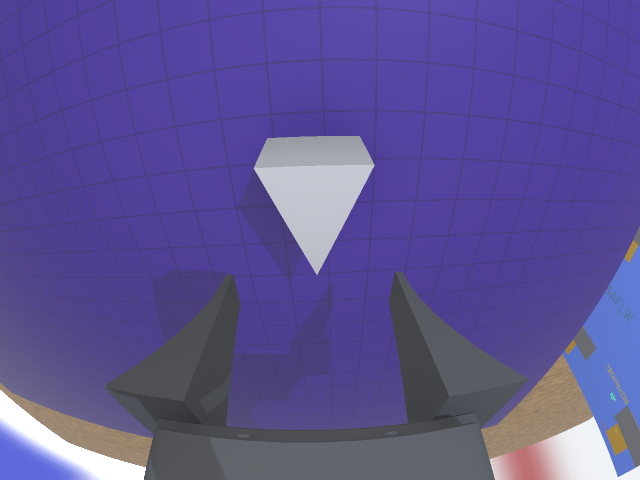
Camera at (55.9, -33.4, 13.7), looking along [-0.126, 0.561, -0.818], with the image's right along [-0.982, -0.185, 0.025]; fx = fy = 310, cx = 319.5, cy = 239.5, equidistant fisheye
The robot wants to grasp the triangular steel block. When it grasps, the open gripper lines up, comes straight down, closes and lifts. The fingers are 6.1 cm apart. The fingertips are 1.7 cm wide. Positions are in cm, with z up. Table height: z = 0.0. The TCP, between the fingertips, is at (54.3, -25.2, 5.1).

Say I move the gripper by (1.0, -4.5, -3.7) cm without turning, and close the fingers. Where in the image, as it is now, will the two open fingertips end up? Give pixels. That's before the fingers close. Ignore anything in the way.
(236, 145) and (382, 143)

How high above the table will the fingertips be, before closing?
1.4 cm

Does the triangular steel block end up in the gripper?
Yes.

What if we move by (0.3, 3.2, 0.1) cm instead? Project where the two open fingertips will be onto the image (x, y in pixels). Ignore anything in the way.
(230, 337) and (362, 337)

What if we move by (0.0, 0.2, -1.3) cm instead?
(242, 271) and (384, 269)
